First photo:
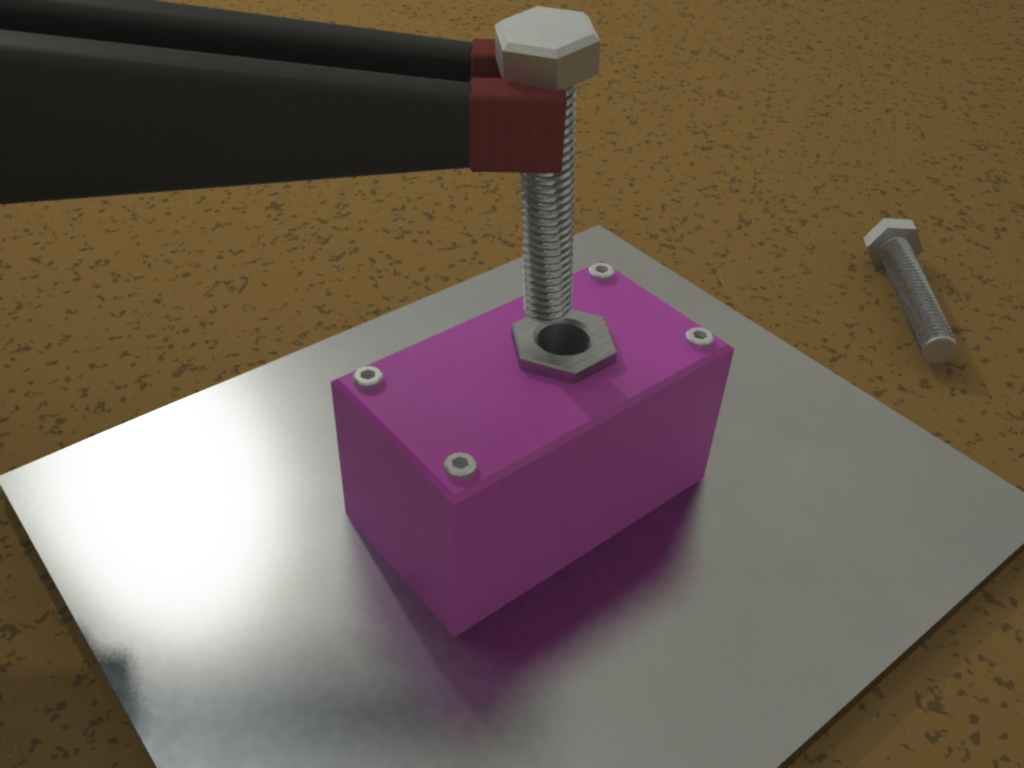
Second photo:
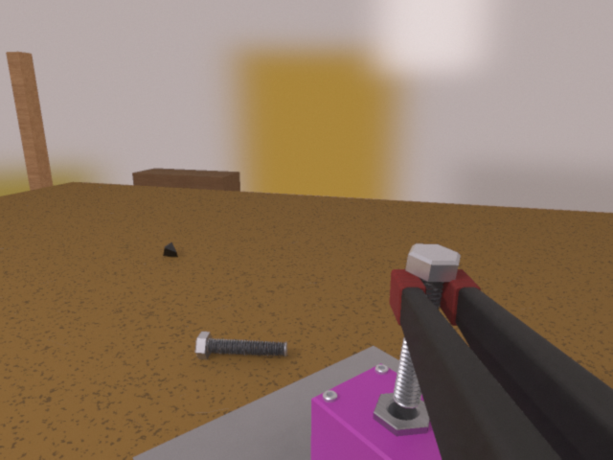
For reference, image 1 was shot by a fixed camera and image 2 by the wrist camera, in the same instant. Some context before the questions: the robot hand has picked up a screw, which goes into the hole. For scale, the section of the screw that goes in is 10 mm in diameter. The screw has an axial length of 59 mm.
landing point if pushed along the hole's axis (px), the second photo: (405, 415)
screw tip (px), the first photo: (548, 308)

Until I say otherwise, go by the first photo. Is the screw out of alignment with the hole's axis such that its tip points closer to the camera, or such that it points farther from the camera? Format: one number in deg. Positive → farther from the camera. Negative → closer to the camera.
5
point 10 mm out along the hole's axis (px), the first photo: (567, 297)
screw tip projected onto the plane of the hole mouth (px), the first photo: (546, 335)
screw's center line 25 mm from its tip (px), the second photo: (417, 342)
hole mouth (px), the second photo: (402, 408)

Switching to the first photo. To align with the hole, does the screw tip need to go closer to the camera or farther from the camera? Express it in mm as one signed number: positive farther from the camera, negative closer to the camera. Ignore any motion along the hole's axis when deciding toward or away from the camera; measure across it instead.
0.4
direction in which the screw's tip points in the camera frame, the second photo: [-0.08, 0.94, 0.34]
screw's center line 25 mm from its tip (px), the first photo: (547, 206)
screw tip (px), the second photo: (406, 399)
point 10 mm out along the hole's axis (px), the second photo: (404, 386)
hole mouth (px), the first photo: (563, 336)
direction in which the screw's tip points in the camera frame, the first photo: [0.03, 0.70, 0.71]

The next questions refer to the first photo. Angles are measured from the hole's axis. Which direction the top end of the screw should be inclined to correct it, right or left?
It should be inclined to the right.

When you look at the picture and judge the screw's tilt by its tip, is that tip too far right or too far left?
The tip is too far right.

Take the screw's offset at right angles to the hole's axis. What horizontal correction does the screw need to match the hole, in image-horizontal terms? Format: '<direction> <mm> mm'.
right 3.7 mm

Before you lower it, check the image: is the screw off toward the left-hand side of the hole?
Yes
